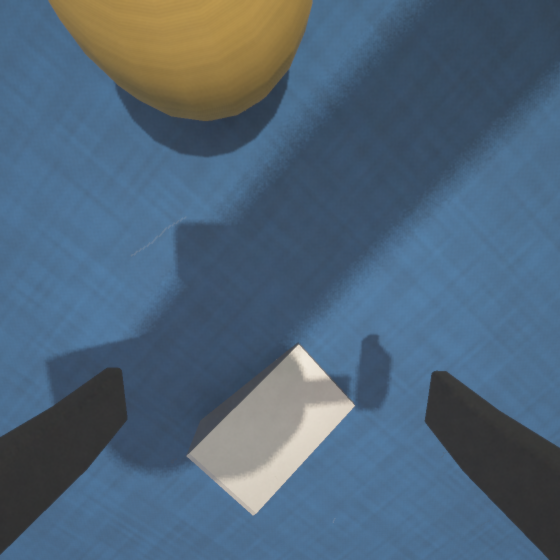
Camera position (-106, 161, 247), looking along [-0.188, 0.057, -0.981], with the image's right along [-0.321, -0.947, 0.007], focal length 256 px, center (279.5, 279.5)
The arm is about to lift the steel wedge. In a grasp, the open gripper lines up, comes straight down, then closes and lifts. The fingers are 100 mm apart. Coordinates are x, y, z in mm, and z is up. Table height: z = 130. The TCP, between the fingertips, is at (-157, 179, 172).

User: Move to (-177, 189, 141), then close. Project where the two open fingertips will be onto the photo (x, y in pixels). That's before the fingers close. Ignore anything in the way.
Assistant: (161, 395) and (376, 397)

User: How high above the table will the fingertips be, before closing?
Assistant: 11 mm

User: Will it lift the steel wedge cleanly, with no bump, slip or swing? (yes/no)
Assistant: no

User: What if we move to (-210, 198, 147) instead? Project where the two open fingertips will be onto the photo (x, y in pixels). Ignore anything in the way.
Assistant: (166, 468) and (380, 469)

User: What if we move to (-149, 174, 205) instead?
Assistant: (23, 462) and (541, 465)
